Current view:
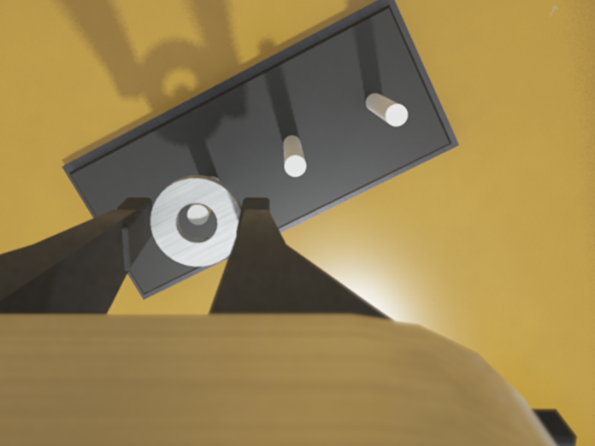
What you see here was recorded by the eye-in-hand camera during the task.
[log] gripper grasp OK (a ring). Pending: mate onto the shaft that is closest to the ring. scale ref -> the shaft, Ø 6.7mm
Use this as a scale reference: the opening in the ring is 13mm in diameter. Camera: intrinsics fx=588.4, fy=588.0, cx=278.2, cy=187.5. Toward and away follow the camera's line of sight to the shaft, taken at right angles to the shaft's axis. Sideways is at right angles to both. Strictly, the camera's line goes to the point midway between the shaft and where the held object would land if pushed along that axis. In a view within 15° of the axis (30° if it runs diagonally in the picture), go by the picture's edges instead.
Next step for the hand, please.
It's lined up and straight, so guide it straight on.
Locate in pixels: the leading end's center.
[198, 218]
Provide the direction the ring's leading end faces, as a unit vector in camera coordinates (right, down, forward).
[0.00, -0.24, 0.97]
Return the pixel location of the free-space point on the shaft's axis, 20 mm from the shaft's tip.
[188, 234]
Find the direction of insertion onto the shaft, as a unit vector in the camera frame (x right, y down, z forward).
[0.00, -0.24, 0.97]
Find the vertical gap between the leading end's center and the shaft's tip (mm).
3.3 mm
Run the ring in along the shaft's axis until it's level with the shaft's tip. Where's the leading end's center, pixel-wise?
[200, 215]
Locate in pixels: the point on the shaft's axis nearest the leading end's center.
[196, 217]
